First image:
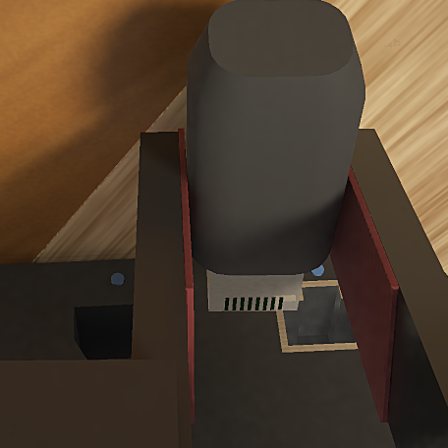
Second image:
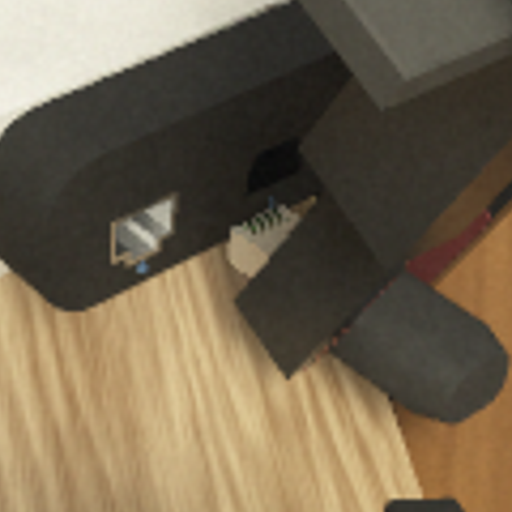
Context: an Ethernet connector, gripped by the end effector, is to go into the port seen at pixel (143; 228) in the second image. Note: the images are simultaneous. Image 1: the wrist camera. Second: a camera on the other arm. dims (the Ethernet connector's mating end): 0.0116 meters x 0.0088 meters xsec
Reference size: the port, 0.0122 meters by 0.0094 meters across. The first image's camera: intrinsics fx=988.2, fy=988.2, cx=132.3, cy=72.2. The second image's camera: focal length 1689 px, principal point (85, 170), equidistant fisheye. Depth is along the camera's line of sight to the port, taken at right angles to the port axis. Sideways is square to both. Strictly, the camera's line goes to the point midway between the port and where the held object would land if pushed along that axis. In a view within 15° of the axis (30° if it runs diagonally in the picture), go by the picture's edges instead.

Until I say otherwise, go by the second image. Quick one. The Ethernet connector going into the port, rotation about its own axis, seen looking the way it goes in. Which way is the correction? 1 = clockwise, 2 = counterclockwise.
2
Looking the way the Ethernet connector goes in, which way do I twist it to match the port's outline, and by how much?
Counterclockwise, 2.4°
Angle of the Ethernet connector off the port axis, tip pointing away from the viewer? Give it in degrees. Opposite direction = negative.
1.9
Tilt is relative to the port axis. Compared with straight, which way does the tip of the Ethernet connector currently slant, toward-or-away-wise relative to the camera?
Away from the camera
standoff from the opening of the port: 14.0 mm
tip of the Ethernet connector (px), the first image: (250, 289)
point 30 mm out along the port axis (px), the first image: (351, 200)
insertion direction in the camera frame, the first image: [0.04, 0.68, 0.73]
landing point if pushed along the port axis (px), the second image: (198, 191)
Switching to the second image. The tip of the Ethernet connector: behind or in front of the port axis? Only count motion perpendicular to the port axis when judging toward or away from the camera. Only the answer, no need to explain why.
behind
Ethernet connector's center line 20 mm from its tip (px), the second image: (339, 291)
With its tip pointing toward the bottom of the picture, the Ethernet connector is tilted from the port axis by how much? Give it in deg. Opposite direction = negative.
1.6
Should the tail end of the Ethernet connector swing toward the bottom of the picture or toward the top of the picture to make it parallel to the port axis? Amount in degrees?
down, 1.6°
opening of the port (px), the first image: (326, 321)
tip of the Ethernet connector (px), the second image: (254, 232)
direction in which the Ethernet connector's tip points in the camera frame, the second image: [-0.62, -0.45, 0.65]
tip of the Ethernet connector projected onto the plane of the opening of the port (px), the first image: (246, 339)
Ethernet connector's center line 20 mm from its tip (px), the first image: (260, 207)
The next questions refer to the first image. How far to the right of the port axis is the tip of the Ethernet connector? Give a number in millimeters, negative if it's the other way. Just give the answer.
-10.9
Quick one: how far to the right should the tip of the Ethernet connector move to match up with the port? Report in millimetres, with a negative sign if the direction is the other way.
10.9
